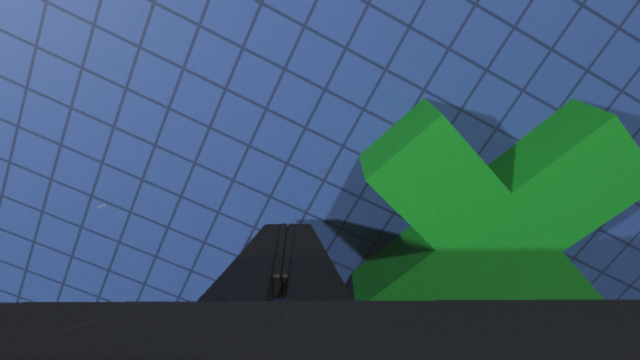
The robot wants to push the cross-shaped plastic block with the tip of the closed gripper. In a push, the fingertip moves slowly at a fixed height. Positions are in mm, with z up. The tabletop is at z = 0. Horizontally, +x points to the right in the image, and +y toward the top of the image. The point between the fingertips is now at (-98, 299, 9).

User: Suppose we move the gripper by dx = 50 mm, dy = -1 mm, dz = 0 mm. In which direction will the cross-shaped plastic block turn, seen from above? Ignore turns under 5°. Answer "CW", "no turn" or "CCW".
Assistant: no turn

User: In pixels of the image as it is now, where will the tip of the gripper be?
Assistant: (448, 235)

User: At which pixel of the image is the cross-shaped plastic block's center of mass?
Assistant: (486, 233)

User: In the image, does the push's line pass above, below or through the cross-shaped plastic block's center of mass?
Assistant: Through it

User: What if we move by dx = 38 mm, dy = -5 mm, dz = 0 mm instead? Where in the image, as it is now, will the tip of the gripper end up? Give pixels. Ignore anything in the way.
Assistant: (409, 247)

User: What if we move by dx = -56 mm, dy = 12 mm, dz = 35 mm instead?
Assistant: (24, 268)
